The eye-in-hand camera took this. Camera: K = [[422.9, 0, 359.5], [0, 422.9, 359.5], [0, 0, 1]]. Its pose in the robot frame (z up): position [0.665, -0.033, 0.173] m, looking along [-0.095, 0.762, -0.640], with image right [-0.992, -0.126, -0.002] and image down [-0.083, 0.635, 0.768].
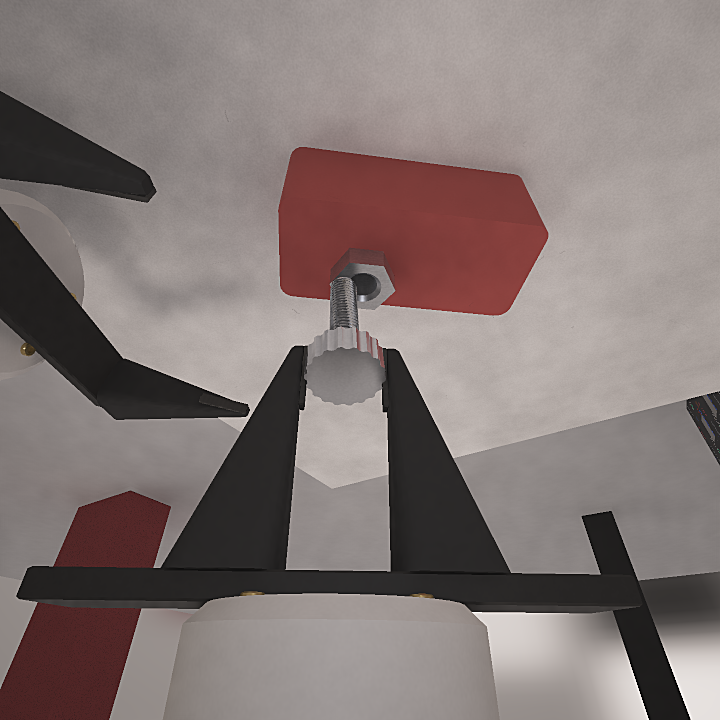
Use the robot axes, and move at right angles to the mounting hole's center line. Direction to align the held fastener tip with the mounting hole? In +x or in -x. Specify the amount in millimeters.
-x, 7 mm
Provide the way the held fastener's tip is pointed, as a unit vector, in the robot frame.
[0.02, 0.14, -0.99]
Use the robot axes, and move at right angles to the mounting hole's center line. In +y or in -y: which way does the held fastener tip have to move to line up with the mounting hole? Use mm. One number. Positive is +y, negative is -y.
1
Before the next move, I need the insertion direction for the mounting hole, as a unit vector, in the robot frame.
[0.00, 0.00, -1.00]
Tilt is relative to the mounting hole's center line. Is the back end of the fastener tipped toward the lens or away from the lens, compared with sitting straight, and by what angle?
Toward the lens, 8°
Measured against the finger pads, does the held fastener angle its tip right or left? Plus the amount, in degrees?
Left, 2 deg
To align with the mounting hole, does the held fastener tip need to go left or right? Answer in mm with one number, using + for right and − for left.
7
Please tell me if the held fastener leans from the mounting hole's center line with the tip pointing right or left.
Left
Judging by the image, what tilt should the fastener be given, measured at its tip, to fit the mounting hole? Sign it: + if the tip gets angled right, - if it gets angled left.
2°
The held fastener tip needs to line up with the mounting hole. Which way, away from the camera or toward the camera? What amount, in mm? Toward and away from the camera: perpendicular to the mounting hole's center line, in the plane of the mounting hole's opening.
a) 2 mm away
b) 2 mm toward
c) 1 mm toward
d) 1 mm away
a
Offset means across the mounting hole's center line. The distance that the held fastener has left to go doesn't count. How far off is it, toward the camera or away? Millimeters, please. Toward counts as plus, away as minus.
+2 mm
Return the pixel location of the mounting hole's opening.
[362, 287]
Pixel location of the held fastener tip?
[343, 287]
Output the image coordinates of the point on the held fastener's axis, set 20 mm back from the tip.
[344, 319]
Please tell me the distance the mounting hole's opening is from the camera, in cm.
16.5 cm
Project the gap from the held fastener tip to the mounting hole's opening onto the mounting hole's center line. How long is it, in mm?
2 mm
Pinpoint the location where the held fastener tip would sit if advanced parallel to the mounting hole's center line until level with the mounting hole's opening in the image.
[343, 284]
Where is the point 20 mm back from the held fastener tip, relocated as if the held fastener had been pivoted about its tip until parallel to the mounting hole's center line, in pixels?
[341, 325]
